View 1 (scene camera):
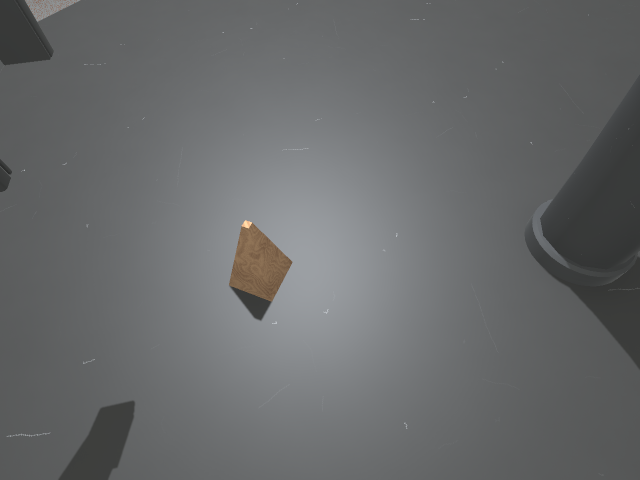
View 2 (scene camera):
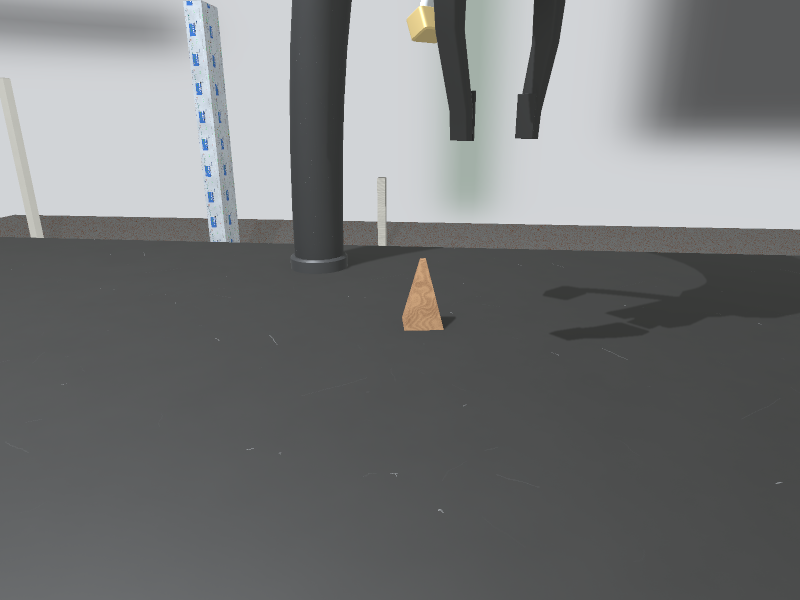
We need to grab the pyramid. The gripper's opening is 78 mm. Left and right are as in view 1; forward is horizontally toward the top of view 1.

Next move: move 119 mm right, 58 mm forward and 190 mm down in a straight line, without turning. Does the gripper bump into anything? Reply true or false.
false
